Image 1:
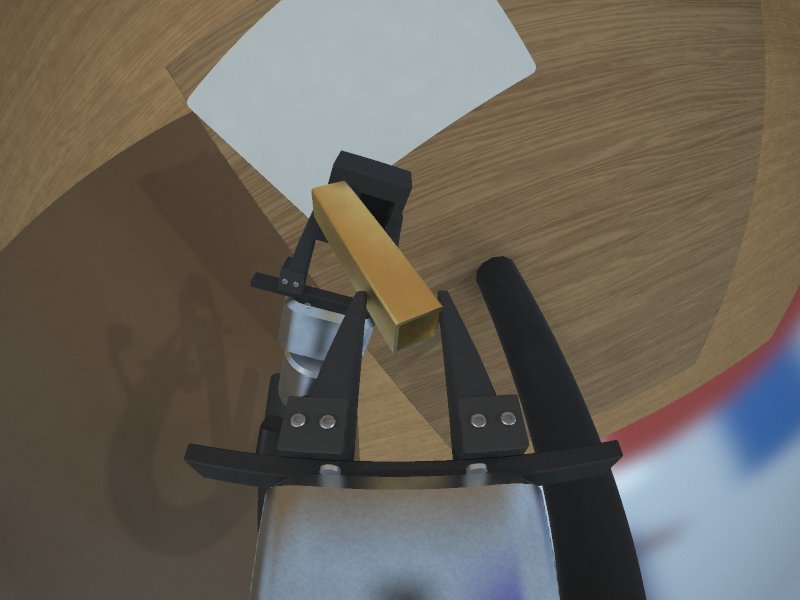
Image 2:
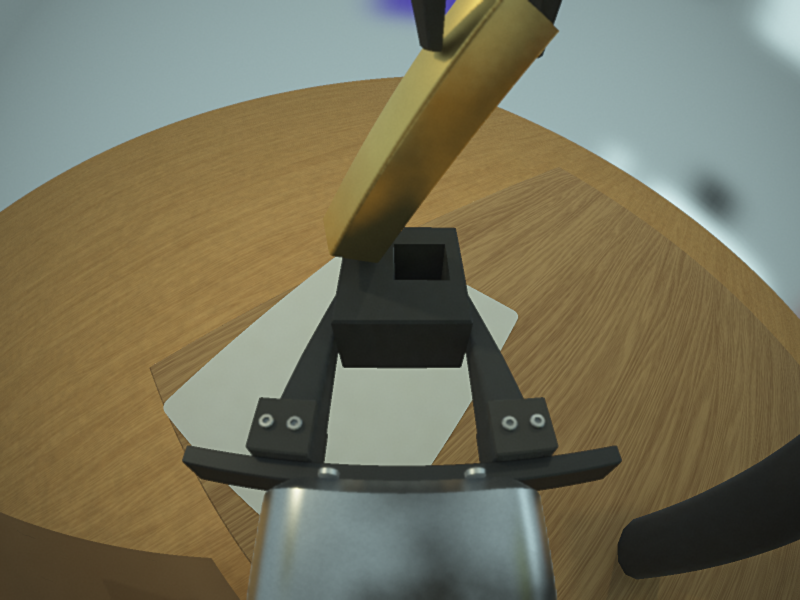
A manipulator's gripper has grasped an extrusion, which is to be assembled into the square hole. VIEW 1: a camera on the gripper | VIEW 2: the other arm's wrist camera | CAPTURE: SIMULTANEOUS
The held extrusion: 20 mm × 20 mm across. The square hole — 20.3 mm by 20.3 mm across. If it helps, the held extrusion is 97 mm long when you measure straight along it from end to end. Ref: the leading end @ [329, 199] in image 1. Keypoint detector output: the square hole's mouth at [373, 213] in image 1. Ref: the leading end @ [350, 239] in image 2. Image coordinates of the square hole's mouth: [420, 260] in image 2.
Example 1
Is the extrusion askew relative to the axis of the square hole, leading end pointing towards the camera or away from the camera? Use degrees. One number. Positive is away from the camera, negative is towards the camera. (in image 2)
3
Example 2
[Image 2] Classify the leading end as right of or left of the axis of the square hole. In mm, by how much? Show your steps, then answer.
Leading end at [350, 239], square hole at [420, 260]
Gap along the axis ≈ 7.2 mm
Pushed straight in, it lands at [352, 254]
Its miss has a component of 67.9 px left
Scale that way ≈ 2.65 px/mm
Offset = 67.9 / 2.65 = 25.6 mm
Answer: left, 25.6 mm
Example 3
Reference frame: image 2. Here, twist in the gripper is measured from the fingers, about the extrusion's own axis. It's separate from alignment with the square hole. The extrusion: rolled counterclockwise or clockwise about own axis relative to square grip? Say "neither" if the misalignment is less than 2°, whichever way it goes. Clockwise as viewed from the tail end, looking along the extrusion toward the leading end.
clockwise
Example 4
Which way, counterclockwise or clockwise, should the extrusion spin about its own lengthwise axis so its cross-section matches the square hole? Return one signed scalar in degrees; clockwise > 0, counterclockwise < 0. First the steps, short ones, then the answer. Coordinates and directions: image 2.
Across its leading end, its midline runs from [325, 235] to [374, 243]
Matched to the square hole, that would run from [325, 229] to [374, 249]
So it's rolled about 18° counterclockwise
Answer: 18
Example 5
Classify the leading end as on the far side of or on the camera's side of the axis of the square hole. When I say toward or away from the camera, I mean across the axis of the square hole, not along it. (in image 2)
far side
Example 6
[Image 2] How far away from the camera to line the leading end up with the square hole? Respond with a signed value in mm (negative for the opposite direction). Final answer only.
-5.6
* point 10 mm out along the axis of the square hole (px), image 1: [372, 220]
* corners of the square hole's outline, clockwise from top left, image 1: [361, 192], [395, 203], [384, 232], [351, 222]
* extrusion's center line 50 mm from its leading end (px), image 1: [366, 254]
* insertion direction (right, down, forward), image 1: [-0.01, -0.65, 0.76]
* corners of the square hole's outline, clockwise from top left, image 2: [393, 243], [445, 244], [450, 280], [392, 280]
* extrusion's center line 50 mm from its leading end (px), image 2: [422, 127]
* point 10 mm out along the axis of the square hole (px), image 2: [421, 240]
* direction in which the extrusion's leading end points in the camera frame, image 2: [-0.50, 0.56, 0.66]
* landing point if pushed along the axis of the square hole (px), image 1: [332, 194]
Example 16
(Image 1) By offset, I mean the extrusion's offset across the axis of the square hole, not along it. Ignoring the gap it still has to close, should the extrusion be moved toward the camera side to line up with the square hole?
No
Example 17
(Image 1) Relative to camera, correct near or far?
Far
